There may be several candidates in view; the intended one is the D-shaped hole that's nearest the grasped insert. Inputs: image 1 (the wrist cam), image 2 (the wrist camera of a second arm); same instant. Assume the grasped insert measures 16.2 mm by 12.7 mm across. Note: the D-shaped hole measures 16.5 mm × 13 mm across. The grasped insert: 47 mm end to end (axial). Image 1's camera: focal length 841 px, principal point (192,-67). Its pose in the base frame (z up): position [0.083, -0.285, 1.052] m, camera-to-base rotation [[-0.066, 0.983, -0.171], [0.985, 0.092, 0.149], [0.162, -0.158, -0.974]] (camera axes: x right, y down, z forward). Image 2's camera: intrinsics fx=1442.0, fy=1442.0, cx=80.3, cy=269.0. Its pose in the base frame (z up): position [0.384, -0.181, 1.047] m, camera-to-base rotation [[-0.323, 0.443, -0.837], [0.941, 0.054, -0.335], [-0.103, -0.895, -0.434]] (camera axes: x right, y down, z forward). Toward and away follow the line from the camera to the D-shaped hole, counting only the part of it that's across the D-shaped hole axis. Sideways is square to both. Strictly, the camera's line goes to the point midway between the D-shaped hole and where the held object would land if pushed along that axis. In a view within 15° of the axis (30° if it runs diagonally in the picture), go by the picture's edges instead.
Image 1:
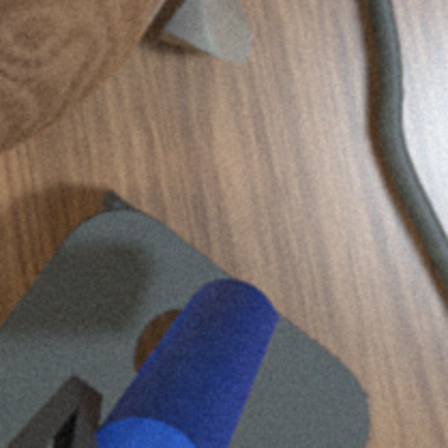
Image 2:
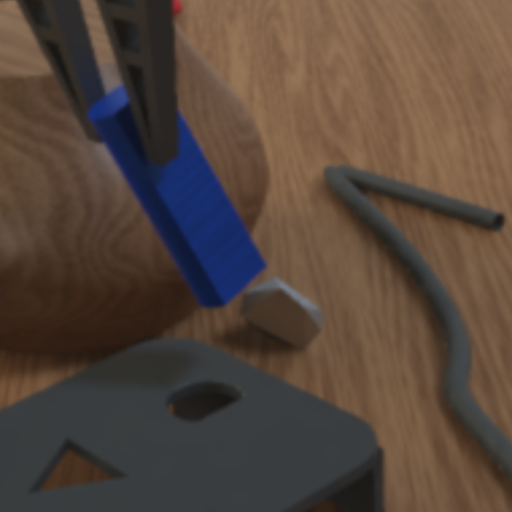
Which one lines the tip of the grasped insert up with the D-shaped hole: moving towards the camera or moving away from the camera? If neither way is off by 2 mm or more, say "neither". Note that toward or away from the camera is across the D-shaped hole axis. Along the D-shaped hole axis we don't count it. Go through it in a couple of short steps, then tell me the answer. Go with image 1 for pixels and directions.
Image 1: leading end at (231,329), D-shaped hole at (178,357)
Image 2: leading end at (232,284), D-shaped hole at (205,400)
Let g be the gap along the axis, d the offset away from image 1's camera, and s the offset to the right in image 1
s ≈ 10.0 mm
In image 1 it looks 0.3 mm out along the axis: 0.33 g + 0.94 d - 0.08 s = 0.3
In image 2 it looks 23.7 mm out along the axis: 0.85 g - 0.5 d + 0.15 s = 23.7
Solving: g = 22.2 mm, d = -6.6 mm
Answer: away

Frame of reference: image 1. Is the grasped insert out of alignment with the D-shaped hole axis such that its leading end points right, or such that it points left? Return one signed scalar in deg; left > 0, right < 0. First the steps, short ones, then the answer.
Leading end at (231,329)
30 mm back along its center line: (185,419)
If it were straight, that would be at (280,400)
The difference has a component of 93.2 px left
At about 8.1 px/mm, that's 93.2 / 8.1 = 11.5 mm
Its back end leans asin(11.5 / 30) = 23° that way, so its leading end points right
Answer: -23
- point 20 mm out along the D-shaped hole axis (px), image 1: (196,398)
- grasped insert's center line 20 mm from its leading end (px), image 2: (188,207)
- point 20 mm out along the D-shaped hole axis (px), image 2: (198,316)
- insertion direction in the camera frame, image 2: [0.10, 0.90, 0.43]
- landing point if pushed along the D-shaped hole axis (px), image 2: (238,375)
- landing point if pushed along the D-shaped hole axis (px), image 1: (207,294)
